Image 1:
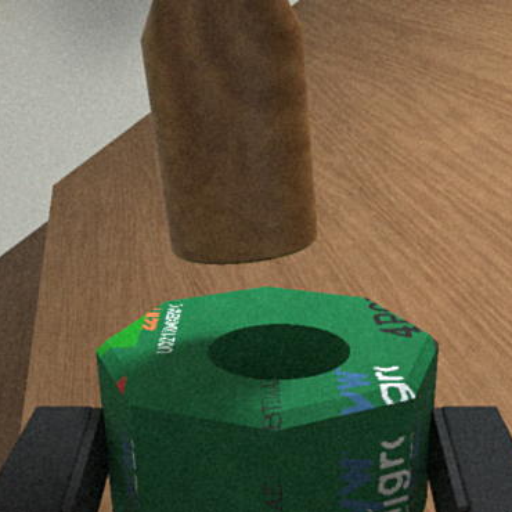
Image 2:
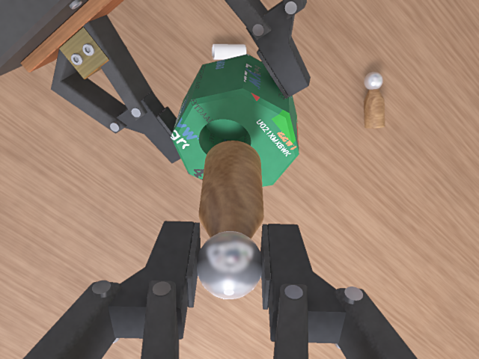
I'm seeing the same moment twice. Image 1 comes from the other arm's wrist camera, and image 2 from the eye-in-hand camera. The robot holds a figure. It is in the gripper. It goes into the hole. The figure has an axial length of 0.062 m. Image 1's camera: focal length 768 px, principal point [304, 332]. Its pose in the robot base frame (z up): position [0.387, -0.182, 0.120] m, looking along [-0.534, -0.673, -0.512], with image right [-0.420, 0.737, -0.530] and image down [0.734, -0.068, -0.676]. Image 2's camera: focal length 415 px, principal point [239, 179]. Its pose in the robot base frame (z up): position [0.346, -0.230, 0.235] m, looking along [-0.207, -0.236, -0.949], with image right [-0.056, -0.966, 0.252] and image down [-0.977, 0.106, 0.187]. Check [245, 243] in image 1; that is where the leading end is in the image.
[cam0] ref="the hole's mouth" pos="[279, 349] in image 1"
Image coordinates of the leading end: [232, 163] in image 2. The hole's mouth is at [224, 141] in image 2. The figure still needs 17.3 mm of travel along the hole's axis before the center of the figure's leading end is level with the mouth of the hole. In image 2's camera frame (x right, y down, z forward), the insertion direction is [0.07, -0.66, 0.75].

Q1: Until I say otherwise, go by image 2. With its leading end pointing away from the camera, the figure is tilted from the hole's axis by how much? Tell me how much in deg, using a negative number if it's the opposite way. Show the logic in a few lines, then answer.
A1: If it were straight, the figure would be seen about 40° from end-on
It's seen about 36° from end-on
Its rear end leans 40 - 36 = 4° closer to the camera, so its leading end points farther from the camera
=> 4
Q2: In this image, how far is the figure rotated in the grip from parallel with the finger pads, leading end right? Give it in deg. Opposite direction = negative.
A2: 0
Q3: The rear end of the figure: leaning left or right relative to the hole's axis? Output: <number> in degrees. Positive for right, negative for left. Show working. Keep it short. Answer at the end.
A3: Leading end at [232, 163]
50 mm back along its center line: [229, 258]
If it were straight, that would be at [219, 263]
The difference has a component of 9.5 px right
At about 3.19 px/mm, that's 9.5 / 3.19 = 3.0 mm
Its rear end leans asin(3.0 / 50) = 3° that way, so its leading end points left
=> 3
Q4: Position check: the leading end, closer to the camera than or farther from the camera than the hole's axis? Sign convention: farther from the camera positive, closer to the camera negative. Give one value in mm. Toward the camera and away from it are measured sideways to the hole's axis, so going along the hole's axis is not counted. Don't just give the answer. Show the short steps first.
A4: Image 2: leading end at [232, 163], hole at [224, 141]
Image 1: leading end at [245, 243], hole at [279, 349]
Let g be the gap along the axis, d the offset away from image 2's camera, and s the offset to the right in image 2
s ≈ 4.8 mm
In image 2 it looks 8.3 mm out along the axis: 0.6 g + 0.8 d - 0.02 s = 8.3
In image 1 it looks 16.5 mm out along the axis: 0.92 g + 0.28 d + 0.27 s = 16.5
Solving: g = 17.3 mm, d = -2.5 mm
=> -2.5
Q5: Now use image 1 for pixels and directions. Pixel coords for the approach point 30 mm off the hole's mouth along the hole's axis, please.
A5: [277, 162]
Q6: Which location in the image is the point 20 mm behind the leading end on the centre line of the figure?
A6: [230, 110]
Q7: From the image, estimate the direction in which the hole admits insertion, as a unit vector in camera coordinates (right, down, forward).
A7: [-0.01, 0.93, 0.37]
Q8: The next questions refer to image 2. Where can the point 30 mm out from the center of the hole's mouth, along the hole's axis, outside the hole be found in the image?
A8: [217, 187]
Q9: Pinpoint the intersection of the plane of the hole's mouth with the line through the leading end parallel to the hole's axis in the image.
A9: [236, 138]
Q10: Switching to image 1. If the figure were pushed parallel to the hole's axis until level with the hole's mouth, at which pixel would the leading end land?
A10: [247, 346]
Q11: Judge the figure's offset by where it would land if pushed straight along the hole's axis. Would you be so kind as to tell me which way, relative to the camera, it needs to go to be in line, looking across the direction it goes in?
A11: Toward the camera
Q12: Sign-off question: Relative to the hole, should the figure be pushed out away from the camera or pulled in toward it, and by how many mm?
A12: In toward the camera, 1.7 mm
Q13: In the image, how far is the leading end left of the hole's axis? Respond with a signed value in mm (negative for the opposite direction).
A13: 5.1
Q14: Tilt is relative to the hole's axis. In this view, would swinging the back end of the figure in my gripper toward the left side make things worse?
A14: Yes
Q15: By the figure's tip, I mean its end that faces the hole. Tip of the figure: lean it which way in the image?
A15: Left
